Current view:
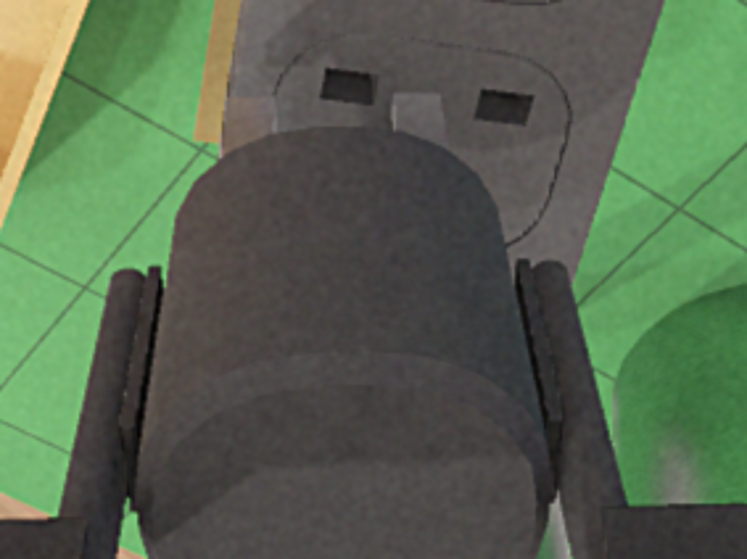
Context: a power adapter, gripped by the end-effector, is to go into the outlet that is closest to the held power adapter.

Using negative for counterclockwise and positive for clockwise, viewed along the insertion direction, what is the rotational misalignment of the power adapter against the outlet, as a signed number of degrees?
-10°
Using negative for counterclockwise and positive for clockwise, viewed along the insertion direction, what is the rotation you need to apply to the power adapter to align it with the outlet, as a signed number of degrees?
+10°
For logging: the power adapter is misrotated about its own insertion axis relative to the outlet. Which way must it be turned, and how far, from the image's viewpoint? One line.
clockwise 10 degrees
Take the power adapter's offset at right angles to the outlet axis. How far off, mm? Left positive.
11.2 mm
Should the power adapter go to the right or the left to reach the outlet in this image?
The right
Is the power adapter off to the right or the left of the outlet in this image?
The left
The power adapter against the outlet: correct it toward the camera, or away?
away
